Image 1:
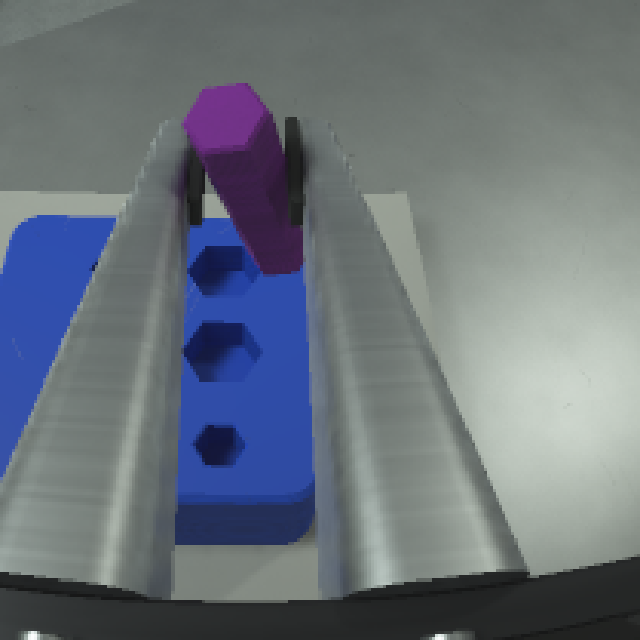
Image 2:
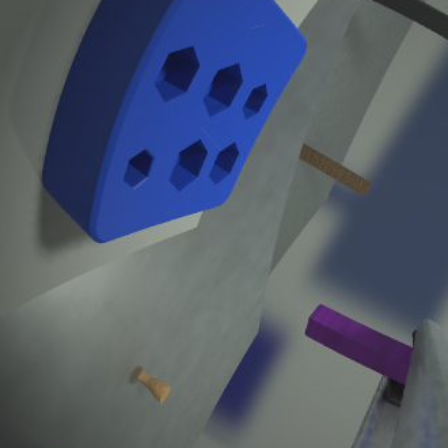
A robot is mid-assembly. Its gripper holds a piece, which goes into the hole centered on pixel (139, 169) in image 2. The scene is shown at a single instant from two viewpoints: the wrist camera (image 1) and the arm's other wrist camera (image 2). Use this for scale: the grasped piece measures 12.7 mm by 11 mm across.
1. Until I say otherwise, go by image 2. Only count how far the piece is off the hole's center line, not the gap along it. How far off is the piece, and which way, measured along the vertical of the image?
9.2 mm toward the bottom
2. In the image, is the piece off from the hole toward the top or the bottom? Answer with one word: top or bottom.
bottom
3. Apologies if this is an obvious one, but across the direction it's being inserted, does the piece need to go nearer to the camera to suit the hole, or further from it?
nearer
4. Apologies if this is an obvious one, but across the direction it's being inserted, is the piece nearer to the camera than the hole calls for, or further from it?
further
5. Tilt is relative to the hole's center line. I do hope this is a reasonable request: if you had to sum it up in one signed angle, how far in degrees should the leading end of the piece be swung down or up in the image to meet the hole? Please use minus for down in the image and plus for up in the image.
+2°
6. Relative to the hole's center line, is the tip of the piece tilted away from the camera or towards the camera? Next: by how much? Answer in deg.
away, 20°
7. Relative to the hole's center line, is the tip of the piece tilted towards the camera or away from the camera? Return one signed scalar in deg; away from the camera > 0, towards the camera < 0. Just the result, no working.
20
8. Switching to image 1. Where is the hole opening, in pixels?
x=220, y=444
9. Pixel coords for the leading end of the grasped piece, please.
x=280, y=248
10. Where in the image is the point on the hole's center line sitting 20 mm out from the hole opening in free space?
x=217, y=411
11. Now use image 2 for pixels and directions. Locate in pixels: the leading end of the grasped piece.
x=314, y=320
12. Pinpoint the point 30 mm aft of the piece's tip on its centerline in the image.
x=400, y=362
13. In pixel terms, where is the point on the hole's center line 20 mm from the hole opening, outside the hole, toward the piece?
x=177, y=197
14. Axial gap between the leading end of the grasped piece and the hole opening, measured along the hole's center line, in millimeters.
76.9 mm
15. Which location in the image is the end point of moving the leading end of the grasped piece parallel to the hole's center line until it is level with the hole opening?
x=139, y=203
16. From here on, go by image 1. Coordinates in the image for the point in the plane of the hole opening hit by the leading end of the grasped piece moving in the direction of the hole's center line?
x=270, y=426
